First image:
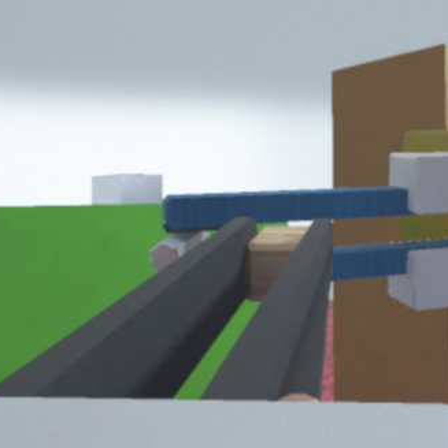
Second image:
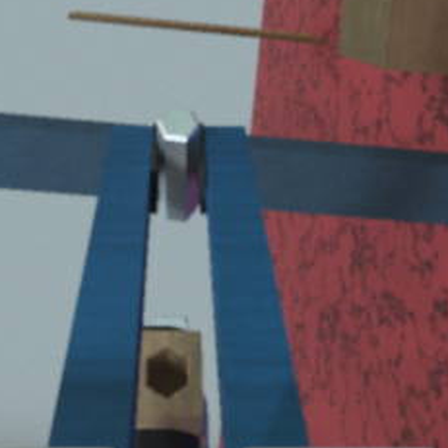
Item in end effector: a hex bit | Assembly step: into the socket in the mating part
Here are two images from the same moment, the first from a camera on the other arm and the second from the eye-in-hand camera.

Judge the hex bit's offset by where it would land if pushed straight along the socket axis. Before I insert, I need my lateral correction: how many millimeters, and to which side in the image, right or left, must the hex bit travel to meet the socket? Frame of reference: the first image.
33.8 mm, right
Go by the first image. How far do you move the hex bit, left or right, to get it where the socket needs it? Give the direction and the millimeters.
33.8 mm right
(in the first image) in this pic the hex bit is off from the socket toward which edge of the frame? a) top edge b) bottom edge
b
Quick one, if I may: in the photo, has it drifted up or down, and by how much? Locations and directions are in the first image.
Down, 1.8 mm
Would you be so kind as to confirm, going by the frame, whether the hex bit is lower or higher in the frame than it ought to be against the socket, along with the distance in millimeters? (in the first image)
Lower, 1.8 mm
